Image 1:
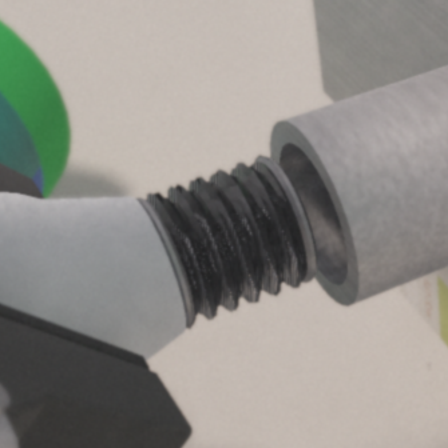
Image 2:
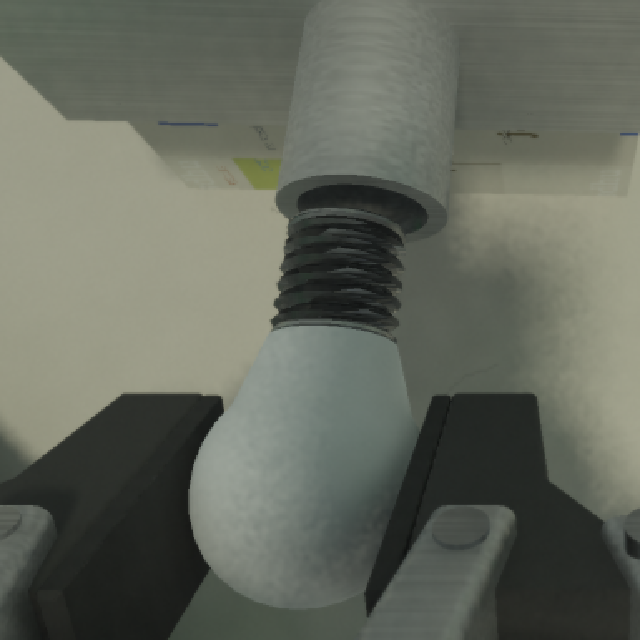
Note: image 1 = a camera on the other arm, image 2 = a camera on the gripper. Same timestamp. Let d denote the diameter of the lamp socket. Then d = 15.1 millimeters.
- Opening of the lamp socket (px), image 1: (312, 214)
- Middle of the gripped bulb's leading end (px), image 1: (289, 218)
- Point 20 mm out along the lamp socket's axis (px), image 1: (120, 285)
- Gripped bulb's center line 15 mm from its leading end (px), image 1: (146, 269)
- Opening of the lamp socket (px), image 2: (363, 212)
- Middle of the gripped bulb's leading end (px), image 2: (348, 229)
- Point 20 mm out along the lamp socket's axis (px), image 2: (343, 379)
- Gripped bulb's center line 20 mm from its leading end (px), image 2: (326, 397)
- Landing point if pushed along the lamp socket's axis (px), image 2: (350, 214)
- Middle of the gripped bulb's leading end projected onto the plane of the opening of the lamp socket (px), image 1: (306, 212)

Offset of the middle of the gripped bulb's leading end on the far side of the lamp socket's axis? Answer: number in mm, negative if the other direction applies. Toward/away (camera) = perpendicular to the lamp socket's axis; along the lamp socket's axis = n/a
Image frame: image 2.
1.2

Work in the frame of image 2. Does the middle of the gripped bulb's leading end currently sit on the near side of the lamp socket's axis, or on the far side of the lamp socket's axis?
Far side

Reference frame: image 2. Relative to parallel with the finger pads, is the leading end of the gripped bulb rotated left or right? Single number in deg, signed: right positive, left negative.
0

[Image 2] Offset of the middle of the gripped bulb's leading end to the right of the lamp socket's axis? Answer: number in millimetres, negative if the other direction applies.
-1.4

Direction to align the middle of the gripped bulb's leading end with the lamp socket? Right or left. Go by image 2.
Right

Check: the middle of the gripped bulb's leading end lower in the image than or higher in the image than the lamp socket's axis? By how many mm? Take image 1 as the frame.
0.5 mm higher
